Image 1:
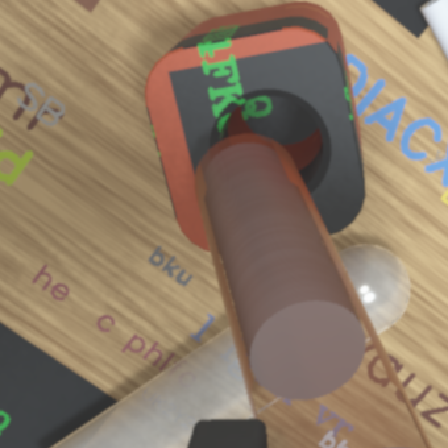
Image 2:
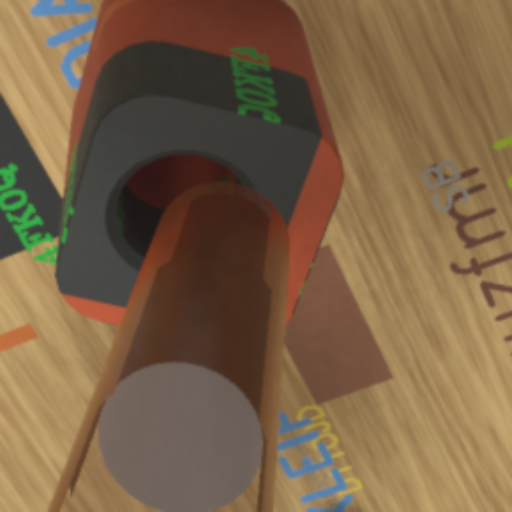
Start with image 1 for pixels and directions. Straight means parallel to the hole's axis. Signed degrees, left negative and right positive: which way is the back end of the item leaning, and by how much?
+13°

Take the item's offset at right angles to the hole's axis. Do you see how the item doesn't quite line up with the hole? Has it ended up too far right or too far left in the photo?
It's ended up too far left.

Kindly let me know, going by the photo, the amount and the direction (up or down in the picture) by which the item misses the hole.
Down, 4.3 mm

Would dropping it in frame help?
No

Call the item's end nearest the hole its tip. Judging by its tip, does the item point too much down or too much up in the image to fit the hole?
up
